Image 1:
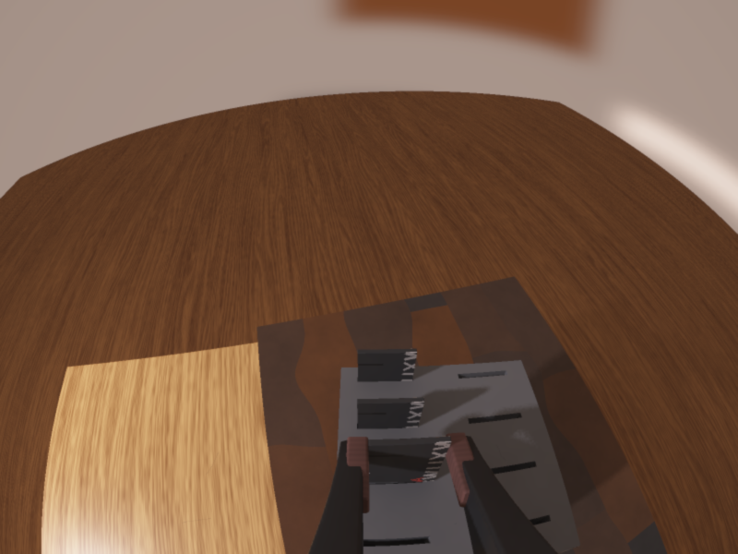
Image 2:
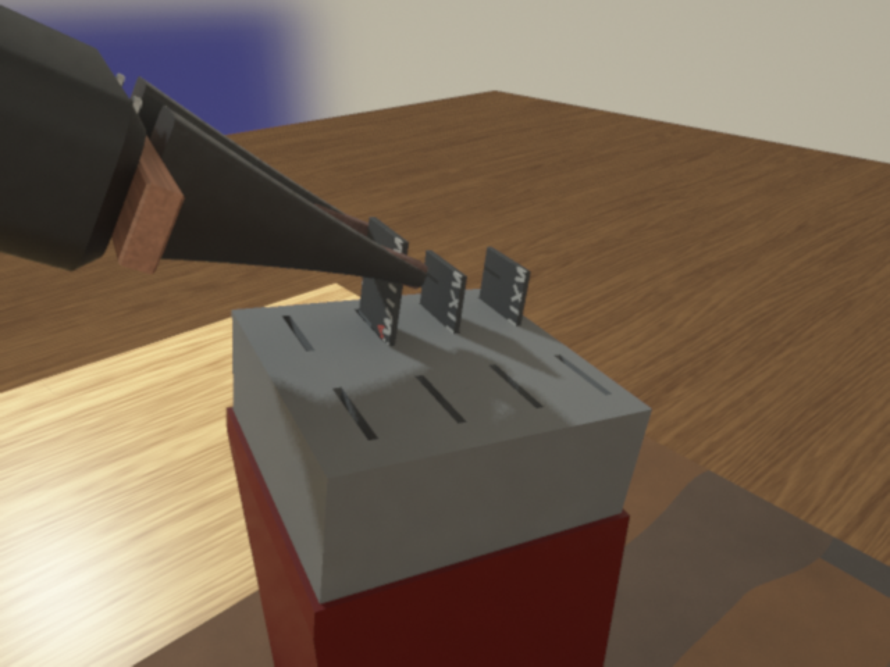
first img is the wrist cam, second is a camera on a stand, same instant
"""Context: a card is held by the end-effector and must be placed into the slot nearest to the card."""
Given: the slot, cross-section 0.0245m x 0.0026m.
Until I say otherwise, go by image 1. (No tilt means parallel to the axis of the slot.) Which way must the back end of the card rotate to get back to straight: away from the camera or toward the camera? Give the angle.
Toward the camera, 2°
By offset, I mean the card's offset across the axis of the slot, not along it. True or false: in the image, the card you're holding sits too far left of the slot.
False
